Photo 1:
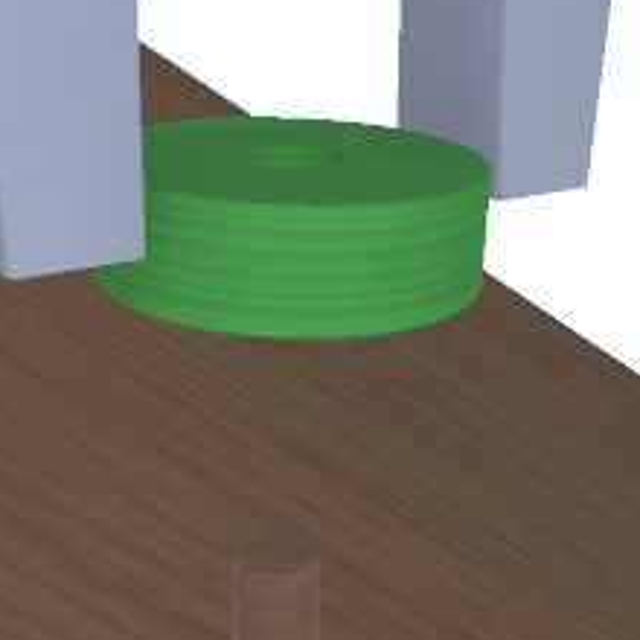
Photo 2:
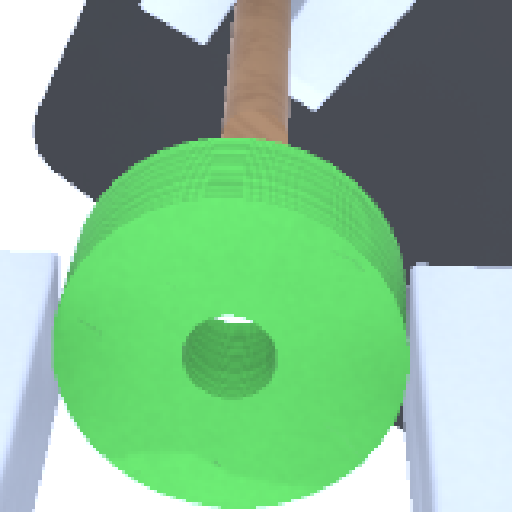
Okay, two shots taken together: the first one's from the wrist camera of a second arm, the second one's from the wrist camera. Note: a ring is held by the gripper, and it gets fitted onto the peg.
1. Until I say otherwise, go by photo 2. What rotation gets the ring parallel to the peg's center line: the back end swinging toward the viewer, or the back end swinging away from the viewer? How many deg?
2° away
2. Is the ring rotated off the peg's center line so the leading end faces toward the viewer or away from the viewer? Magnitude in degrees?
2° away
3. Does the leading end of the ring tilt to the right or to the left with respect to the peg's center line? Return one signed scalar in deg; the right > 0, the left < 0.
+2
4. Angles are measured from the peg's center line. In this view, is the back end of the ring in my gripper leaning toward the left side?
Yes
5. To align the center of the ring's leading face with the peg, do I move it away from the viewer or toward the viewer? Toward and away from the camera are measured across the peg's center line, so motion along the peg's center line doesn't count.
Away
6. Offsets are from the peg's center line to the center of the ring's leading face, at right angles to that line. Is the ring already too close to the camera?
Yes
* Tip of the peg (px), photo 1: [275, 551]
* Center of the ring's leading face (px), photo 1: [288, 273]
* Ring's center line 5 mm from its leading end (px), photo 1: [291, 204]
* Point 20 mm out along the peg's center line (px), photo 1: [273, 301]
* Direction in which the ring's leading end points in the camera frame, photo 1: [-0.05, 0.96, 0.27]
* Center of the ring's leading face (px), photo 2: [238, 284]
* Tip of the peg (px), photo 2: [254, 139]
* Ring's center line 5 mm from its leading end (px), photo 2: [233, 326]
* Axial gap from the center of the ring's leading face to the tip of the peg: 22.4 mm
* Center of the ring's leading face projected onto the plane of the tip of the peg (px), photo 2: [249, 127]
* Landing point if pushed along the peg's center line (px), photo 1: [290, 557]
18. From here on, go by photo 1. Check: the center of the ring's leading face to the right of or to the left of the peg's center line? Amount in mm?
1.1 mm right
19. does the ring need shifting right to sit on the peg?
no
